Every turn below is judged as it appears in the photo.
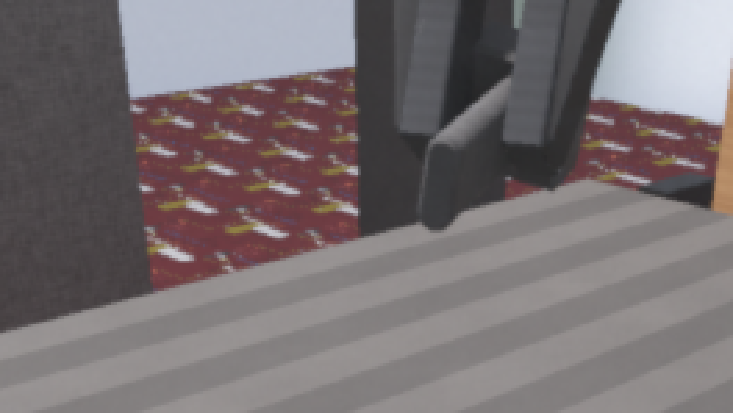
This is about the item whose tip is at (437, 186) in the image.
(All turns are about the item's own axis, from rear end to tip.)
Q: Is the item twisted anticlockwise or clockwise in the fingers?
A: clockwise

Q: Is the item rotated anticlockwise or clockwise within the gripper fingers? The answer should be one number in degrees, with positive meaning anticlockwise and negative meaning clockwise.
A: -10
